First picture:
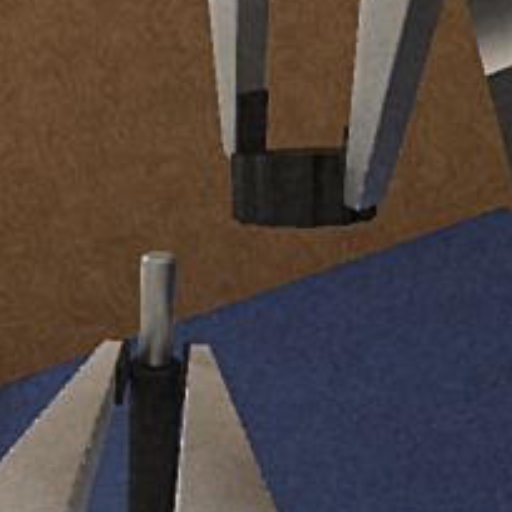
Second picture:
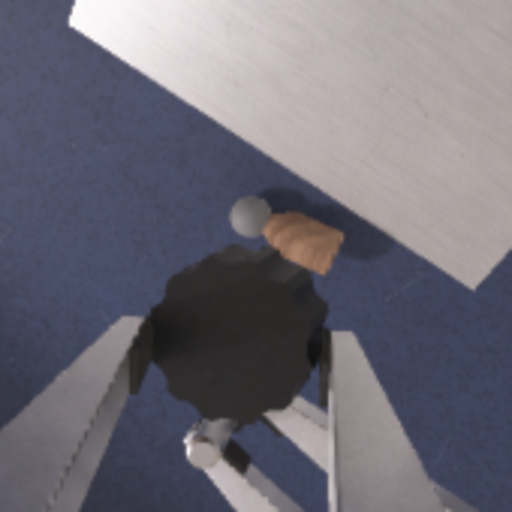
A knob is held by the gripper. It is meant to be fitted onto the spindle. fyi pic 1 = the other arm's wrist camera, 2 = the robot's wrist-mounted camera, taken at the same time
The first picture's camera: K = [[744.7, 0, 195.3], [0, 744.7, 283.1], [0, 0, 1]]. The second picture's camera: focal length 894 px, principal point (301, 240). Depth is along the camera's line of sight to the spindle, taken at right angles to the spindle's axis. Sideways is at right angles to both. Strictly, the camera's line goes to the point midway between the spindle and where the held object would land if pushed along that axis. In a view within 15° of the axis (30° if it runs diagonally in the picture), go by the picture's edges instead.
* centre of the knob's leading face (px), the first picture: (303, 217)
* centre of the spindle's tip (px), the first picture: (158, 254)
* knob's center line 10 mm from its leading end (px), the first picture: (303, 169)
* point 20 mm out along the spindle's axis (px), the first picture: (161, 153)
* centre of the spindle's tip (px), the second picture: (202, 454)
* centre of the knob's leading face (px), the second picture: (252, 321)
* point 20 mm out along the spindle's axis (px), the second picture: (178, 501)
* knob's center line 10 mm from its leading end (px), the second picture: (235, 336)
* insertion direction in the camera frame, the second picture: [0.11, -0.18, 0.98]
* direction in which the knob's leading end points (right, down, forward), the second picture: [0.24, -0.17, 0.96]
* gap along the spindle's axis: 0.0063 m
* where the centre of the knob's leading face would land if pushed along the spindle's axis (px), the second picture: (257, 312)
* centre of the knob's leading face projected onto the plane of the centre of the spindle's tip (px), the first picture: (300, 246)
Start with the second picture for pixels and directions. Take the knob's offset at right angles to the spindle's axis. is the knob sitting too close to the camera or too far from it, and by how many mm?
too close to the camera, 31.3 mm
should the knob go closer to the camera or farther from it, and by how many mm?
farther from the camera, 31.3 mm
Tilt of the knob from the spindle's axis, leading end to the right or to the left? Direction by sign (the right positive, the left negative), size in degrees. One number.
7
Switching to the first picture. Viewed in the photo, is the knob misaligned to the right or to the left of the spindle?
Right
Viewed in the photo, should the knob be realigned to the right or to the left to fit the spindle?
Left
